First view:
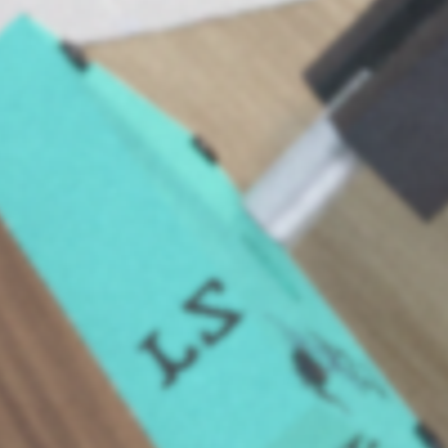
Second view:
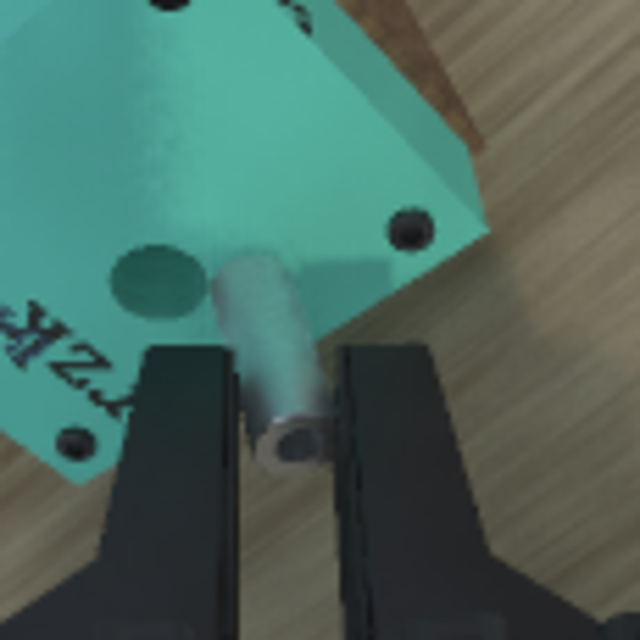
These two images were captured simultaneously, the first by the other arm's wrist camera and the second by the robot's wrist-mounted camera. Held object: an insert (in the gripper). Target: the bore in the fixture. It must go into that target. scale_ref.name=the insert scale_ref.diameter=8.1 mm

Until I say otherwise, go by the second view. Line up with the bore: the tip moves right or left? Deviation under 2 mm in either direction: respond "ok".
Left
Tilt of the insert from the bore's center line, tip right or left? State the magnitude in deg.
Left, 11°
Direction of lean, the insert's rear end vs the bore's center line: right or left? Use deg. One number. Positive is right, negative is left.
11
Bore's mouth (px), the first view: [271, 267]
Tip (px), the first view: [262, 227]
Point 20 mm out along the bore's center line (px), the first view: [401, 147]
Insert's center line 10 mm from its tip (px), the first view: [321, 165]
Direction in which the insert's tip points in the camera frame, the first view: [-0.71, 0.70, -0.13]
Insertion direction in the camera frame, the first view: [-0.73, 0.68, 0.06]
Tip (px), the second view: [250, 286]
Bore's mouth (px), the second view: [158, 283]
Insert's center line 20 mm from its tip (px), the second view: [294, 432]
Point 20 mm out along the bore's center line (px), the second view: [145, 429]
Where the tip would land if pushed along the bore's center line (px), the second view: [250, 279]
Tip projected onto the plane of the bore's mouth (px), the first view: [254, 234]
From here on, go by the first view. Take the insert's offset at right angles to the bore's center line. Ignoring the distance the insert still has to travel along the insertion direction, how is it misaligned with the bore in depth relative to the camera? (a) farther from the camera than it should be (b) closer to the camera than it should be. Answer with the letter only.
a
